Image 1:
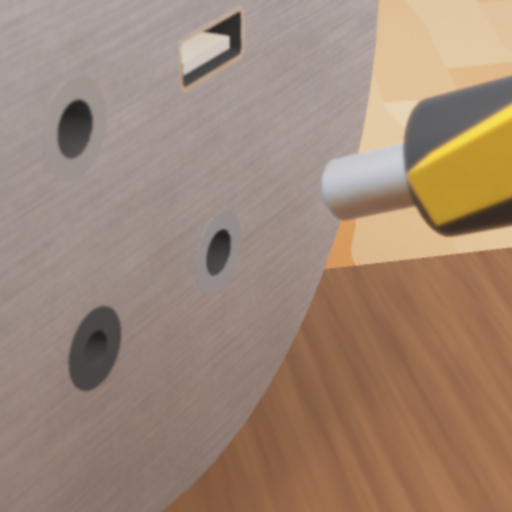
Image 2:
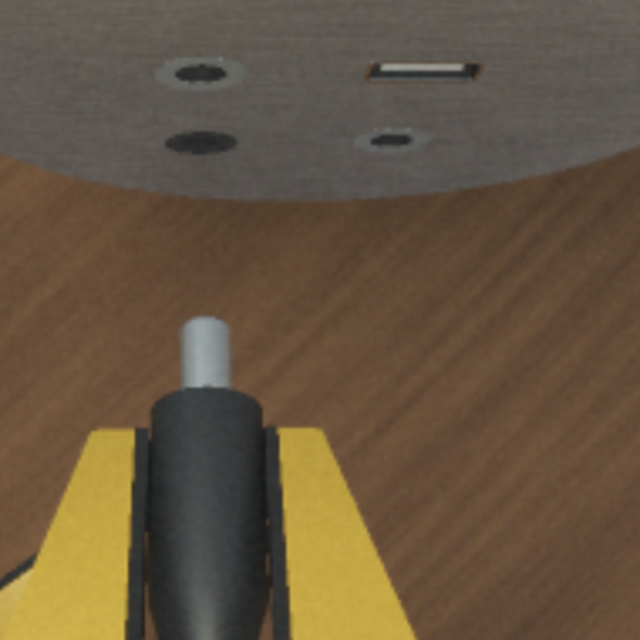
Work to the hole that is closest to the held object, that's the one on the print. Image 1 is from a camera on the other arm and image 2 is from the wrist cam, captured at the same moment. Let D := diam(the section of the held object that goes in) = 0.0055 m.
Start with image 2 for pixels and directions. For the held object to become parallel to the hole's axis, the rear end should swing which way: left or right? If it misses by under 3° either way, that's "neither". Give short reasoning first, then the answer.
Tip at (205, 325)
30 mm back along its center line: (207, 586)
If it were straight, that would be at (211, 604)
The difference has a component of 2.9 px left
At about 9.93 px/mm, that's 2.9 / 9.93 = 0.3 mm
Its rear end leans asin(0.3 / 30) = 1° that way, so its tip points right
=> neither
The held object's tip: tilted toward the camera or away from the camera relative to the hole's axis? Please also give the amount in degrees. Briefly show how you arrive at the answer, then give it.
If it were straight, the held object would be seen about 81° from end-on
It's seen about 57° from end-on
Its rear end leans 81 - 57 = 24° toward the camera, so its tip points away from the camera
=> Away, 24°
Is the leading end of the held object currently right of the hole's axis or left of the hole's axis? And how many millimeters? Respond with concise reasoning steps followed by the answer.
Tip at (205, 325), hole at (200, 73)
Gap along the axis ≈ 28.8 mm
Pushed straight in, it lands at (201, 75)
Its miss has a component of 0.1 px right
Scale that way ≈ 8.76 px/mm
Offset = 0.1 / 8.76 = 0.0 mm
=> 0.0 mm
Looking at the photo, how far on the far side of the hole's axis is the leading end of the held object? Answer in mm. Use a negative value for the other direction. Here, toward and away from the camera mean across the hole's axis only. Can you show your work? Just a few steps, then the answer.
Image 2: tip at (205, 325), hole at (200, 73)
Image 1: tip at (333, 191), hole at (75, 129)
Let g be the gap along the axis, d the offset away from image 2's camera, and s the offset to the right in image 2
s ≈ 0.0 mm
In image 2 it looks 27.1 mm out along the axis: 0.93 g + 0.36 d = 27.1
In image 1 it looks 0.5 mm across the axis (down is positive): 0.88 d - 0.47 s = 0.5
Solving: g = 28.9 mm, d = 0.6 mm
=> 0.6
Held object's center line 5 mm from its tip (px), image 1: (380, 181)
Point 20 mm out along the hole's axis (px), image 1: (247, 166)
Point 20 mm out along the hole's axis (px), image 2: (204, 245)
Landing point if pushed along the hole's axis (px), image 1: (75, 134)
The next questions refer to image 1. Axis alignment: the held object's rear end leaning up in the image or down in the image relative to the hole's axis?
Up
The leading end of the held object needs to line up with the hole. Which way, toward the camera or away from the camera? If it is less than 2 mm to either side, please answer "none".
none
